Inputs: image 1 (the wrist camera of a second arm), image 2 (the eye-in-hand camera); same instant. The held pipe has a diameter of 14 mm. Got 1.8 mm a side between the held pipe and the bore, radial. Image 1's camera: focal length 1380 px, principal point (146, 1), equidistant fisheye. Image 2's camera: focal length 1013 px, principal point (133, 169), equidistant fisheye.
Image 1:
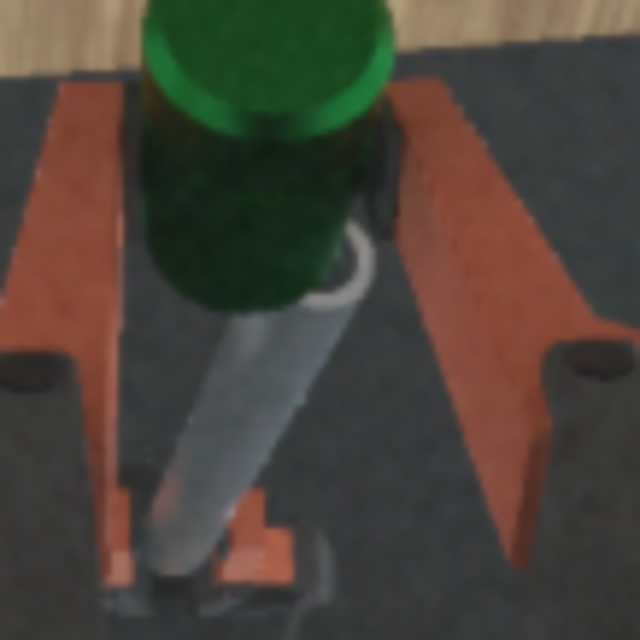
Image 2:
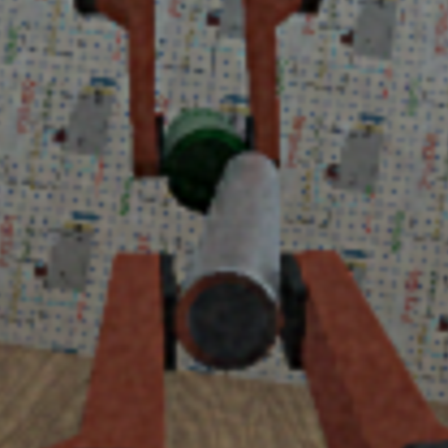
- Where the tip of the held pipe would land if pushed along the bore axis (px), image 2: (246, 172)
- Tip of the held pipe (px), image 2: (250, 180)
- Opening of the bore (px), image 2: (209, 171)

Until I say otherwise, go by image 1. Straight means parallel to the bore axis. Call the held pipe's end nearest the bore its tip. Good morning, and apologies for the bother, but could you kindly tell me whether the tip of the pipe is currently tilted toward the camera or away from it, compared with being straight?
Away

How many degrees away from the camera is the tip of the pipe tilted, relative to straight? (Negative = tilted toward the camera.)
4.8°
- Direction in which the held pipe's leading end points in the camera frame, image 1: [0.12, -0.62, -0.77]

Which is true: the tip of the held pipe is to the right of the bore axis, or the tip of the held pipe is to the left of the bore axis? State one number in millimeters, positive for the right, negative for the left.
9.4

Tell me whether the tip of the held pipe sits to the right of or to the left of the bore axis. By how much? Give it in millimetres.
Right, 9.4 mm

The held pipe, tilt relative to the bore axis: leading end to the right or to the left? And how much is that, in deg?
Right, 6.2°

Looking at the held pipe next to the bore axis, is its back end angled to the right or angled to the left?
Left
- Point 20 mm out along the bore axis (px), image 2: (214, 187)
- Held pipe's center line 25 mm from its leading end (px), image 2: (248, 196)
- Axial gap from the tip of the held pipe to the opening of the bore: 10.1 mm
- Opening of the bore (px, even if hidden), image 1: (243, 222)
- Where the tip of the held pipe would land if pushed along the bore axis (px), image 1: (327, 219)
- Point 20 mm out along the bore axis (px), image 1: (233, 292)

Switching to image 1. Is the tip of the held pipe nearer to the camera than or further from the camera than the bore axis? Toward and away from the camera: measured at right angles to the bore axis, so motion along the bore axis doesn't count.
Further

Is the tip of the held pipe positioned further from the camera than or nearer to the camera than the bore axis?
Further
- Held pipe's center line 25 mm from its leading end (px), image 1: (276, 342)
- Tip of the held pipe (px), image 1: (318, 256)

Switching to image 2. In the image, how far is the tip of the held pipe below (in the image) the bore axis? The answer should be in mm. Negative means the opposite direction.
0.2
